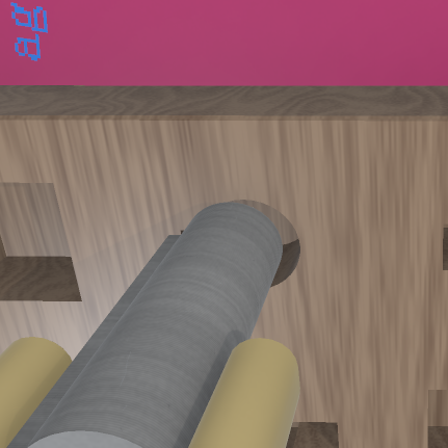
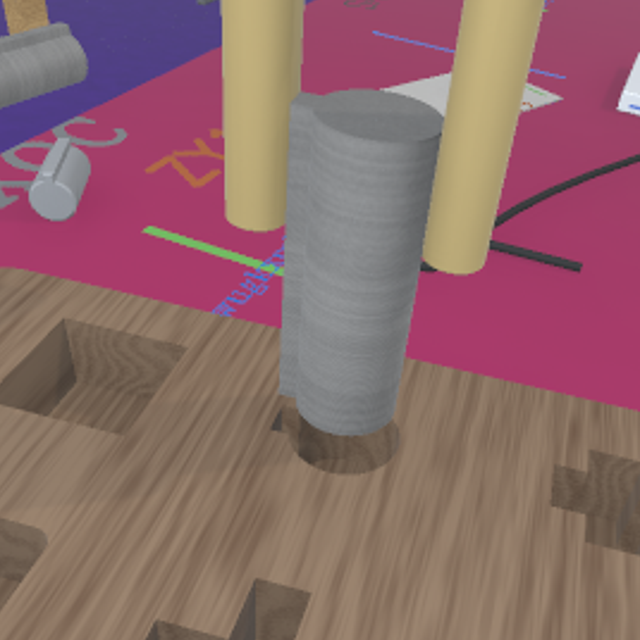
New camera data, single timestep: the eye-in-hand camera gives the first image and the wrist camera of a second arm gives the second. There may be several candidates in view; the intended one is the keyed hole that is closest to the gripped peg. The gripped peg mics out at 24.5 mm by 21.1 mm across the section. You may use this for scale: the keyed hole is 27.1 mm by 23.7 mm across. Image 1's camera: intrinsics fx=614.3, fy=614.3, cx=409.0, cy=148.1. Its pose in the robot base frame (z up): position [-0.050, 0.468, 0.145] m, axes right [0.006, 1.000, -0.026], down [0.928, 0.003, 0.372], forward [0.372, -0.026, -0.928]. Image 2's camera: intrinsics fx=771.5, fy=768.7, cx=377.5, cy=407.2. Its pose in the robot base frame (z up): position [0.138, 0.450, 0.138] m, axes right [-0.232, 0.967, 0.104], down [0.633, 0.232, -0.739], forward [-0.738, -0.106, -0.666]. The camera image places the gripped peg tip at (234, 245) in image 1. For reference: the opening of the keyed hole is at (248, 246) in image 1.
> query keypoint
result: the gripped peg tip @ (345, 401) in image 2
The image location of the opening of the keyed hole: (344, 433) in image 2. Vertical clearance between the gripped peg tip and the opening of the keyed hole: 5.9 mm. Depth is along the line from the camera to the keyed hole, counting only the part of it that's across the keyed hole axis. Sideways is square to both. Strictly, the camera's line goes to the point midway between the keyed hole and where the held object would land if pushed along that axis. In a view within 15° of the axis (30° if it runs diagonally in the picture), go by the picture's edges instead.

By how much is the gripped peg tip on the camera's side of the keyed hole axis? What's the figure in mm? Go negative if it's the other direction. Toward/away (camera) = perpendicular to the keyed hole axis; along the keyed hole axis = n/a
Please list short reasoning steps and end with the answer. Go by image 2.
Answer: Image 2: leading end at (345, 401), keyed hole at (344, 433)
Image 1: leading end at (234, 245), keyed hole at (248, 246)
Let g be the gap along the axis, d the offset away from image 2's camera, and s the offset to the right in image 2
s ≈ -0.5 mm
In image 2 it looks 6.9 mm out along the axis: 0.72 g + 0.69 d = 6.9
In image 1 it looks 1.2 mm out along the axis: 0.57 g - 0.63 d - 0.53 s = 1.2
Solving: g = 5.9 mm, d = 3.8 mm
So: -3.8
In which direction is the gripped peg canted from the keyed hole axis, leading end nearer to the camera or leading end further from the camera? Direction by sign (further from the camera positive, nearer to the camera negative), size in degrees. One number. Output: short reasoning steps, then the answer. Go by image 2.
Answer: Leading end at (345, 401)
50 mm back along its center line: (372, 179)
If it were straight, that would be at (368, 179)
The difference has a component of 0.5 px further from the camera
At about 2.66 px/mm, that's 0.5 / 2.66 = 0.2 mm
Its back end leans asin(0.2 / 50) = 0° that way
So: 0
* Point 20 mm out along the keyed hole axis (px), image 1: (221, 298)
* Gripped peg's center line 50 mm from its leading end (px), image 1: (135, 425)
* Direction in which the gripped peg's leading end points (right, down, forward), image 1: [0.02, -0.37, 0.93]
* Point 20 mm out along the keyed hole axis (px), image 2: (352, 360)
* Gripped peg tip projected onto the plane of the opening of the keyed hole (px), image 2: (343, 421)
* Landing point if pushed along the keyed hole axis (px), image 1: (241, 232)
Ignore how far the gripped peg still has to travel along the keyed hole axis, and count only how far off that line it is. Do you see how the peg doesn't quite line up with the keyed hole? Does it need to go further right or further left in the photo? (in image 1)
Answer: It needs to go further right.
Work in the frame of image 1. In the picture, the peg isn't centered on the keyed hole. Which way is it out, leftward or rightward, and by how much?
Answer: Leftward, 2.9 mm
